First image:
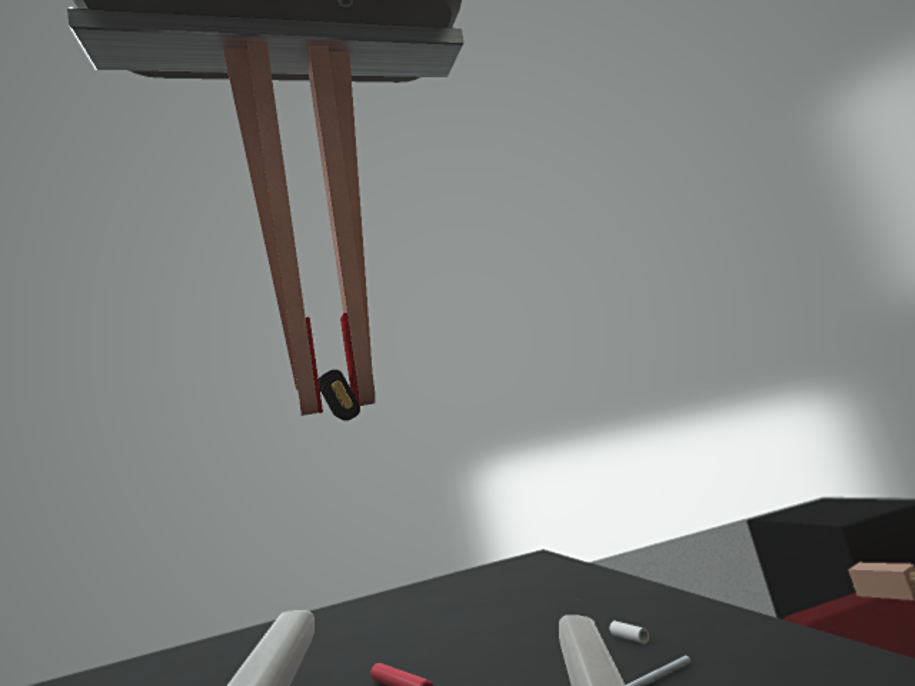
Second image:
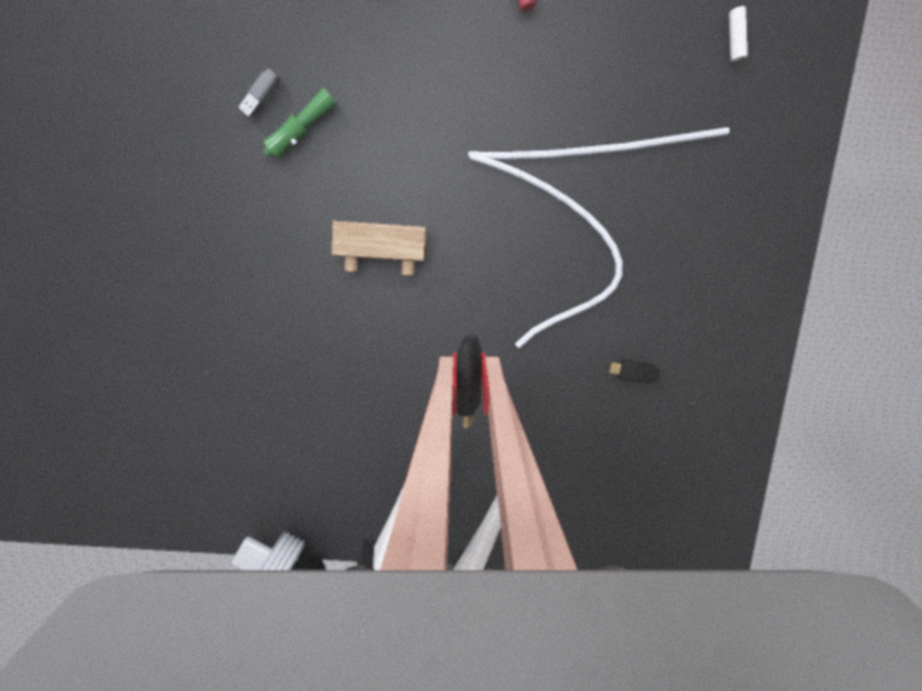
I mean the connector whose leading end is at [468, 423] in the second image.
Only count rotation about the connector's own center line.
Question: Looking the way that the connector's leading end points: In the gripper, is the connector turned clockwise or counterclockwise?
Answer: clockwise
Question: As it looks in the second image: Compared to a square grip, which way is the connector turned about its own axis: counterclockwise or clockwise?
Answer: clockwise
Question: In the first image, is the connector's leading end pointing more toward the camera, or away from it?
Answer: toward
